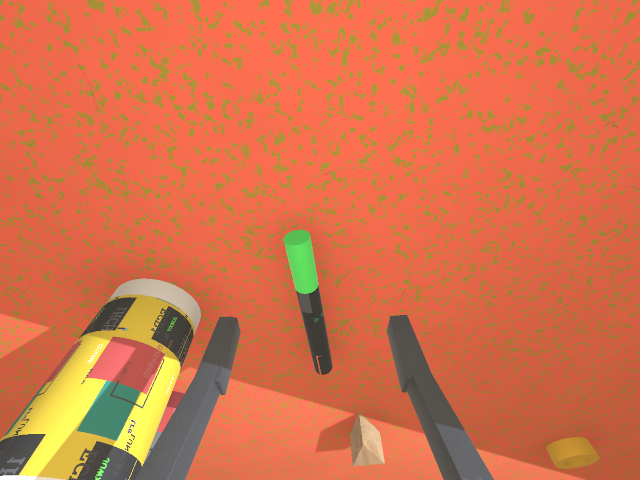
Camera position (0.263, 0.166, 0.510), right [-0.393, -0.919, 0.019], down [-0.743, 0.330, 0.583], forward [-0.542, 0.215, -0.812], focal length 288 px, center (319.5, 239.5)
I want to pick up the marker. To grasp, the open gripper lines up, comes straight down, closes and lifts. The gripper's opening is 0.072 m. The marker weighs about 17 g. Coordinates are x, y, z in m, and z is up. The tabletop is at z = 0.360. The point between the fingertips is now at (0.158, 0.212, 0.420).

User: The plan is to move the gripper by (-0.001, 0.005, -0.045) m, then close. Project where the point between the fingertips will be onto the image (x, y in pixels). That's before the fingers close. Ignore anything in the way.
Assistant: (307, 266)

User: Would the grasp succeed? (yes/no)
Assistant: no
